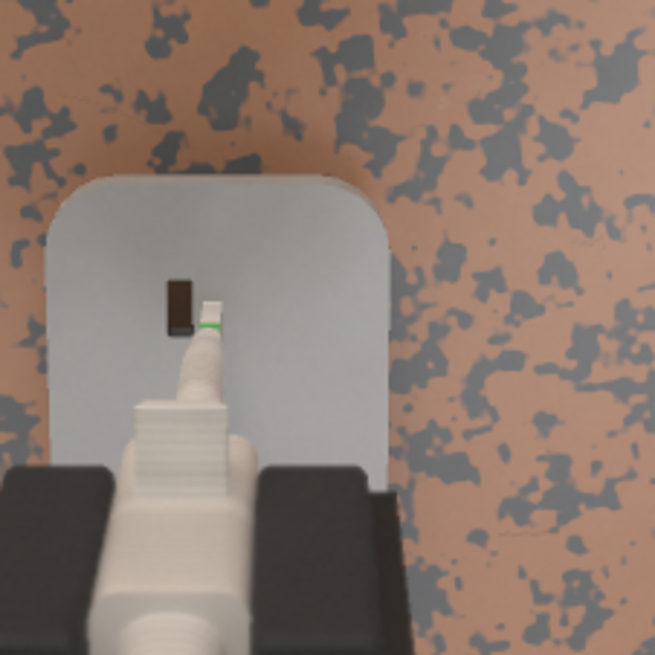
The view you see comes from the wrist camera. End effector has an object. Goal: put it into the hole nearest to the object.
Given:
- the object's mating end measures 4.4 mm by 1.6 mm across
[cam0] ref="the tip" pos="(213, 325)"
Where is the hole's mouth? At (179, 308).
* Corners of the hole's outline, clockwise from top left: (166, 279), (192, 279), (193, 337), (166, 337)
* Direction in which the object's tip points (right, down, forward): [0.00, -0.19, 0.98]

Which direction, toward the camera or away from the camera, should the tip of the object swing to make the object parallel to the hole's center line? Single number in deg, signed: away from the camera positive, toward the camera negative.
0.0

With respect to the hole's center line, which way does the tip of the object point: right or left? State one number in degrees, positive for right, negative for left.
0.0
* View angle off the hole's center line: 22.6°
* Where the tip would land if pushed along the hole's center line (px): (213, 324)
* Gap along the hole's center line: 0.2 mm

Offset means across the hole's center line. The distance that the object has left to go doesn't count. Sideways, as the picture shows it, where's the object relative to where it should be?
Too far right
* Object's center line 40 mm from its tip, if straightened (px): (180, 595)

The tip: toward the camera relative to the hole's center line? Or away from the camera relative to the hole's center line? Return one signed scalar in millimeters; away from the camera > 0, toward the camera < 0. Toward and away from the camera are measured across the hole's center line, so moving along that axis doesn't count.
1.0

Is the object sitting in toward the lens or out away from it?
out

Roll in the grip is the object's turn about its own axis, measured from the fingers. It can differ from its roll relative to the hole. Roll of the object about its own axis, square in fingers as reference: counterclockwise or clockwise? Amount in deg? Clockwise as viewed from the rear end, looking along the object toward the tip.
0.0°
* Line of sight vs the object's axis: 23.0°
